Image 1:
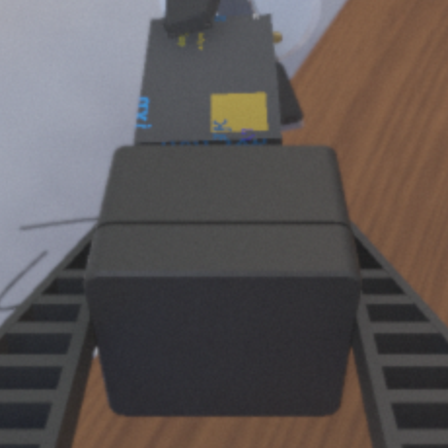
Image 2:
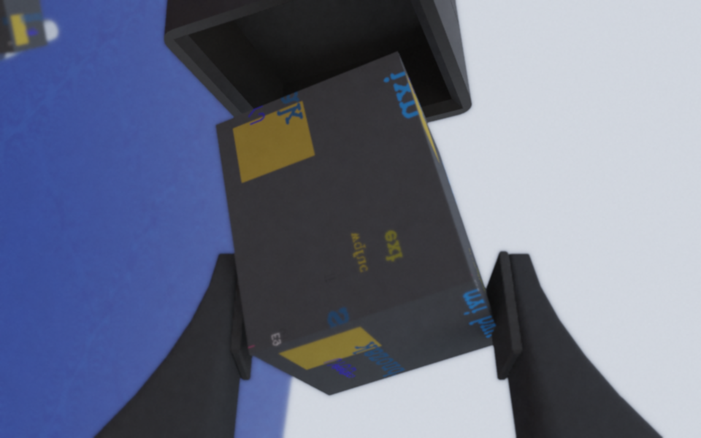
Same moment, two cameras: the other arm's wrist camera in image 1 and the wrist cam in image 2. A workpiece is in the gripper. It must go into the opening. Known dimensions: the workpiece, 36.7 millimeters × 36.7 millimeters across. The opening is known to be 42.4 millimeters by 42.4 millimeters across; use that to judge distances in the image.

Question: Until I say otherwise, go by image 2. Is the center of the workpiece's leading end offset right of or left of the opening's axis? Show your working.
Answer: Leading end at [337, 139], opening at [331, 76]
Gap along the axis ≈ 13.1 mm
Pushed straight in, it lands at [334, 87]
Its miss has a component of 2.9 px right
Scale that way ≈ 4.71 px/mm
Offset = 2.9 / 4.71 = 0.6 mm
Final answer: right
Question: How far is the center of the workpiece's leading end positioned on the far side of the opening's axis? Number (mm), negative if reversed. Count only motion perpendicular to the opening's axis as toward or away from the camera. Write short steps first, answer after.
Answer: Image 2: leading end at [337, 139], opening at [331, 76]
Image 1: leading end at [212, 182], opening at [225, 221]
Let g be the gap along the axis, d the offset away from image 2's camera, and s the offset to the right in image 2
s ≈ 0.6 mm
In image 2 it looks 12.6 mm out along the axis: 0.79 g + 0.61 d = 12.6
In image 1 it looks -3.7 mm across the axis (right is positive): -0.93 d - 0.36 s = -3.7
Solving: g = 13.1 mm, d = 3.7 mm
Final answer: +3.7
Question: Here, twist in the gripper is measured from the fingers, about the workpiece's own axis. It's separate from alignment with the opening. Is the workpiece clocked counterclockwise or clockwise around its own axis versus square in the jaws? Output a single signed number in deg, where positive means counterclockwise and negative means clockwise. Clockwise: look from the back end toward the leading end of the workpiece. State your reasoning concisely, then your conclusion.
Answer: Across its leading end, its midline runs from [257, 169] to [420, 106]
Square in the fingers, that would run from [248, 154] to [422, 123]
So it's rolled about 19° counterclockwise
Final answer: +19
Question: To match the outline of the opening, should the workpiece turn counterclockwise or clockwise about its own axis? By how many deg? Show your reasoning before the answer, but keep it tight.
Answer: Across its leading end, its midline runs from [257, 169] to [420, 106]
Matched to the opening, that would run from [258, 171] to [420, 104]
So it's rolled about 2° clockwise
Final answer: counterclockwise, 2°
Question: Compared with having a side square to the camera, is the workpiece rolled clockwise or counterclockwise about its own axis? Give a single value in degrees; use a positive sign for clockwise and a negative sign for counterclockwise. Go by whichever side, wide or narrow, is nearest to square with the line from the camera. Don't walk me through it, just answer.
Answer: -11
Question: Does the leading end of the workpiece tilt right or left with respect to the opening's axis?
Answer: left
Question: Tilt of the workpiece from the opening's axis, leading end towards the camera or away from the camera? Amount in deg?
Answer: away, 3°
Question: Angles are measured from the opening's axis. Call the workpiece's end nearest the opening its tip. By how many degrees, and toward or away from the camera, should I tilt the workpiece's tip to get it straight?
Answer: 3 degrees, toward the camera.
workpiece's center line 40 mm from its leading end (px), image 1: [214, 71]
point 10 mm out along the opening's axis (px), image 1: [226, 189]
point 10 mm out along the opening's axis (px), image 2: [332, 116]
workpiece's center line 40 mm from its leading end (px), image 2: [382, 317]
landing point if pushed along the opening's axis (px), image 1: [210, 223]
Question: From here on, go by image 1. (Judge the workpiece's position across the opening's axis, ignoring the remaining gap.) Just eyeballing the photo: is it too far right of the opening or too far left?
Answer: It's too far left.
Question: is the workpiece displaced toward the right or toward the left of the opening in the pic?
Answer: toward the left
